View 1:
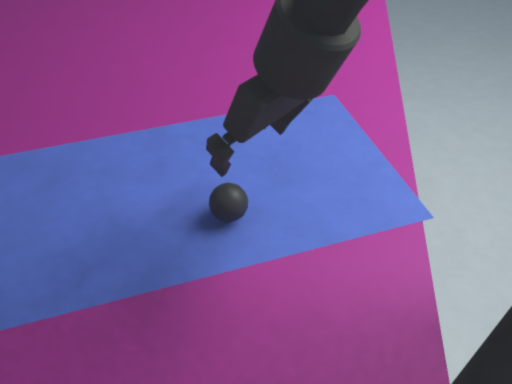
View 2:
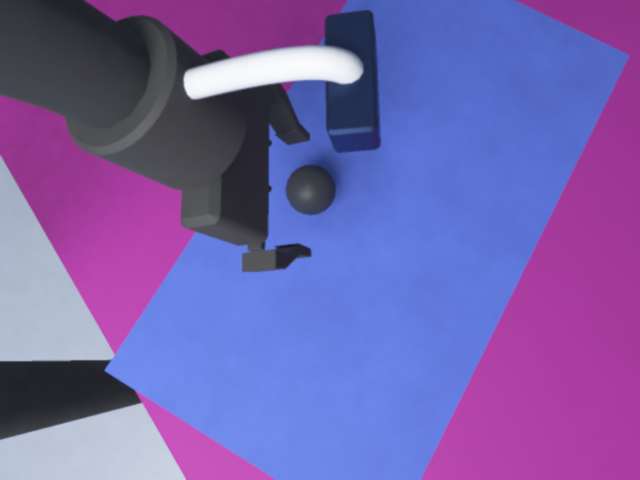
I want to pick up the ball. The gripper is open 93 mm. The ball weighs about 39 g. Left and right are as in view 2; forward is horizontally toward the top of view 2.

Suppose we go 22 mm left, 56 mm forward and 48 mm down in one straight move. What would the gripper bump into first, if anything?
Nothing
